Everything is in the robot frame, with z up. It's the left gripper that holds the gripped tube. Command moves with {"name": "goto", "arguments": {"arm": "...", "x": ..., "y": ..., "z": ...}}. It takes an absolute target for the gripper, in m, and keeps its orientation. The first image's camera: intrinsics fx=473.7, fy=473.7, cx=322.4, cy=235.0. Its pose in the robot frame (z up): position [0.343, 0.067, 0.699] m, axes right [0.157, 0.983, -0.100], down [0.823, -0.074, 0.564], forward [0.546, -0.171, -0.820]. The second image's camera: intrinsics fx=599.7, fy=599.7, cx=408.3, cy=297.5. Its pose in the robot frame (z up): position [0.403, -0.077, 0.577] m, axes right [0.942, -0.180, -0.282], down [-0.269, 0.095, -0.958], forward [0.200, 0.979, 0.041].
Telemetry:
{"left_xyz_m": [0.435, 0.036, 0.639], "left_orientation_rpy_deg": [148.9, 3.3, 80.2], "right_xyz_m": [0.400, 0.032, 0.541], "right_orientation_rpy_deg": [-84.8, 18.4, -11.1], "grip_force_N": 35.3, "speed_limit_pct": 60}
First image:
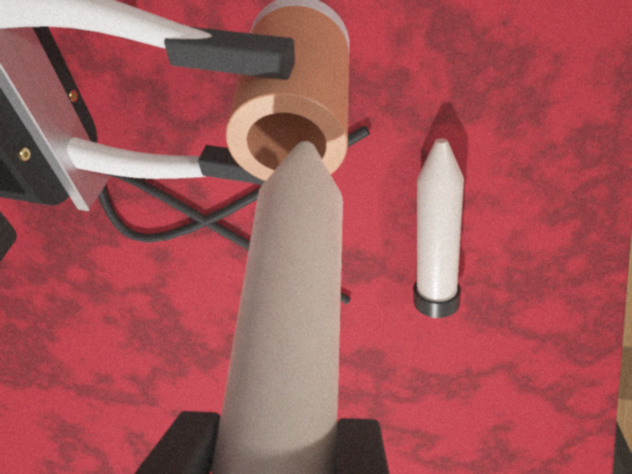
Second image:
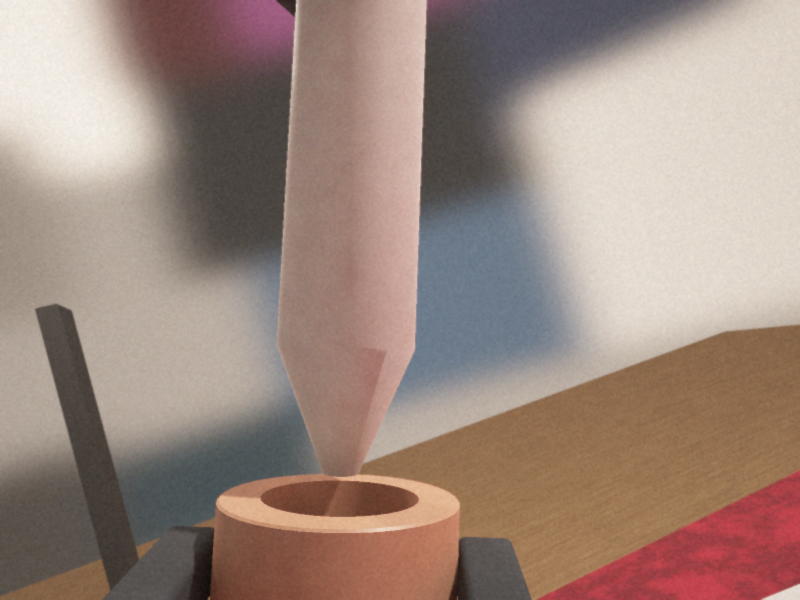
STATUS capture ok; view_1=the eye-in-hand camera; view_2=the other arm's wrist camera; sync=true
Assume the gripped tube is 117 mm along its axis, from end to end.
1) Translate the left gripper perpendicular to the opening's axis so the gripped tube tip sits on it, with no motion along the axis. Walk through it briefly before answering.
Now at [0.435, 0.036, 0.639]
Move by [0.000, -0.007, 0.000]
x: 0.435 + 0.000 = 0.435
y: 0.036 - 0.007 = 0.029
z: 0.639 + 0.000 = 0.639
=> {"name": "goto", "arguments": {"arm": "left", "x": 0.435, "y": 0.029, "z": 0.639}}
